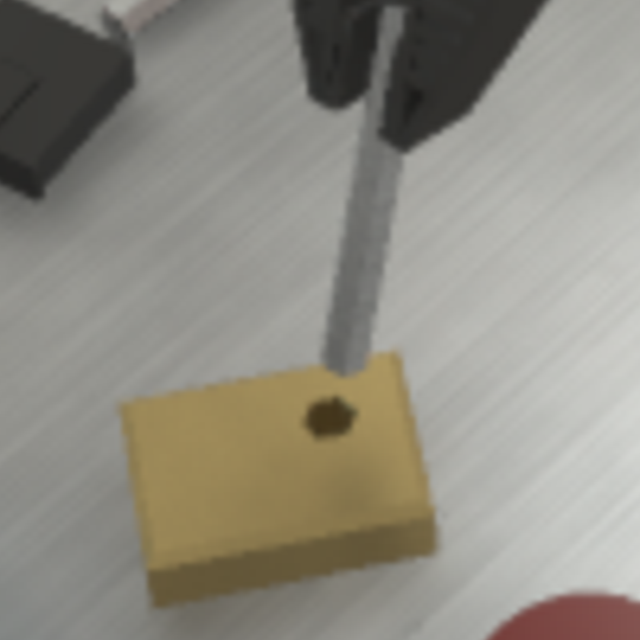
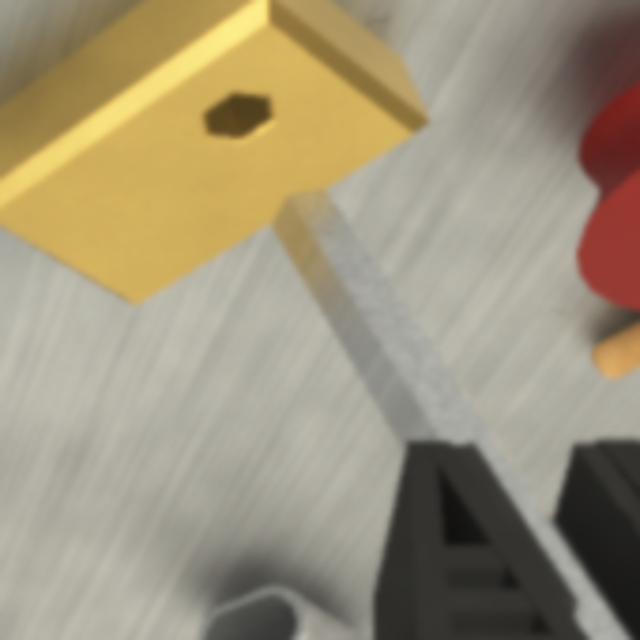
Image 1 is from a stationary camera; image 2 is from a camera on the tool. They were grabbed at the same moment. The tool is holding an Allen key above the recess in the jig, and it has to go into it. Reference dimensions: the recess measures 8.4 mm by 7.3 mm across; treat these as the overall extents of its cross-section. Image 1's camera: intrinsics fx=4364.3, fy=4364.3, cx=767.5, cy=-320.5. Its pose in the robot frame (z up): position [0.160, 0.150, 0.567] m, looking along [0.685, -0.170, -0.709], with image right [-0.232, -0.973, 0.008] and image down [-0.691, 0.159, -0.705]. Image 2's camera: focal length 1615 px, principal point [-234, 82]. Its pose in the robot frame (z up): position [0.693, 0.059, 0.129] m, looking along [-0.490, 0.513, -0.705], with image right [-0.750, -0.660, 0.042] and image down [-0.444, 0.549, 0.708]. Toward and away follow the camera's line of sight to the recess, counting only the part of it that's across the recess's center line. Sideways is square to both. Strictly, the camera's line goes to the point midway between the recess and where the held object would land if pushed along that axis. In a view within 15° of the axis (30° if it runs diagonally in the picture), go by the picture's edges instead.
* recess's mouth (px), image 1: [329, 417]
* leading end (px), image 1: [343, 363]
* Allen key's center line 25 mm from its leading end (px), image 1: [366, 232]
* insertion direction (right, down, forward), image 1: [-0.01, 0.71, 0.71]
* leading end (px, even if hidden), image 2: [306, 216]
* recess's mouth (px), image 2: [238, 118]
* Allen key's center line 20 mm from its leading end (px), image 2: [374, 324]
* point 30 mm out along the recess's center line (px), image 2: [312, 334]
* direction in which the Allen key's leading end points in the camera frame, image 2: [-0.02, -0.44, 0.90]
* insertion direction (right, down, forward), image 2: [-0.04, -0.71, 0.70]
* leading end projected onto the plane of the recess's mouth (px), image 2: [268, 111]
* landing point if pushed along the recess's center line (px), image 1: [349, 423]

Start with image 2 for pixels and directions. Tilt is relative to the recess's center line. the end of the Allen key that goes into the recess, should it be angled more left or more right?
right

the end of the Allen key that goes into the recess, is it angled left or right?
left

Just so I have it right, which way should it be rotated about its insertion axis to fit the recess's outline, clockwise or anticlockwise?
Clockwise

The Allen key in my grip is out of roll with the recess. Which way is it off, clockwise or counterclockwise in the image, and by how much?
Counterclockwise, by 22°.

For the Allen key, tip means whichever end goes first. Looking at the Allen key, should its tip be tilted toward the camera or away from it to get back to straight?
toward

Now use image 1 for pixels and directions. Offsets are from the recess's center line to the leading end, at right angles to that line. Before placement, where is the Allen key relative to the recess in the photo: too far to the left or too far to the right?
It's too far to the right.

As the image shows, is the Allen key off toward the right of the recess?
Yes
